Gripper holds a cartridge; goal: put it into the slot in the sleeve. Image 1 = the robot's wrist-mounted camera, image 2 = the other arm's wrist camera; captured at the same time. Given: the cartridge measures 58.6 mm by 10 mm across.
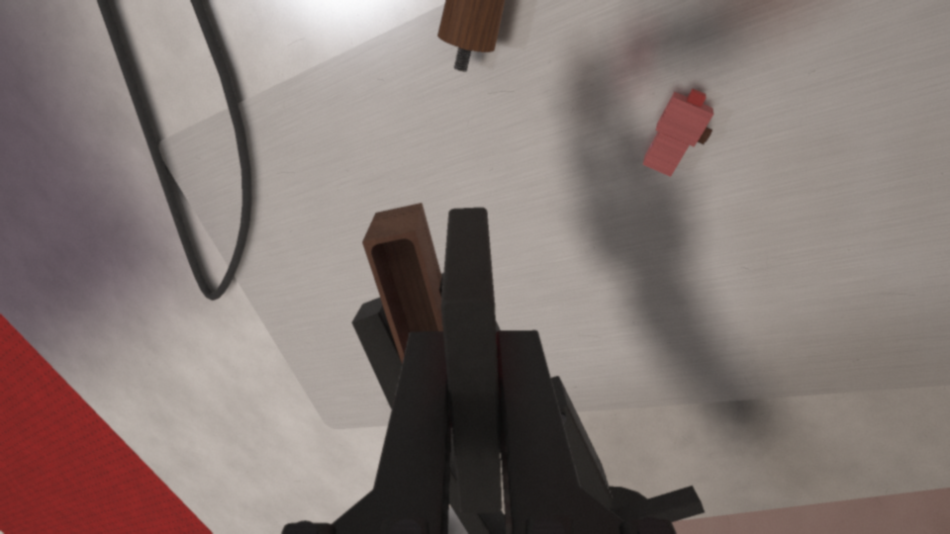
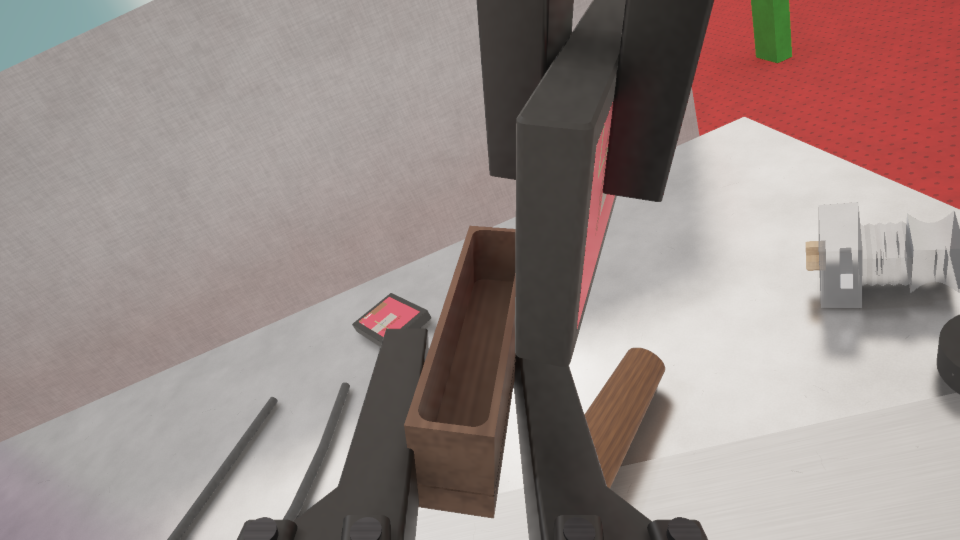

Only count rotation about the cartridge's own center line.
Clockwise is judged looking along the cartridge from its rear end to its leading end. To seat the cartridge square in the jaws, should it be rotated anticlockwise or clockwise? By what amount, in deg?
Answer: Clockwise, 2°
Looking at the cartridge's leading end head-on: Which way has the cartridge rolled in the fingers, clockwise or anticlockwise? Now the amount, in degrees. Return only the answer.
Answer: Clockwise, 2°
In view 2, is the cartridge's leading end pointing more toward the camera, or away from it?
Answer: Away
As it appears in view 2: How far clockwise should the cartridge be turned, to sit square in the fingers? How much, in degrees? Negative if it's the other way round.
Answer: 2
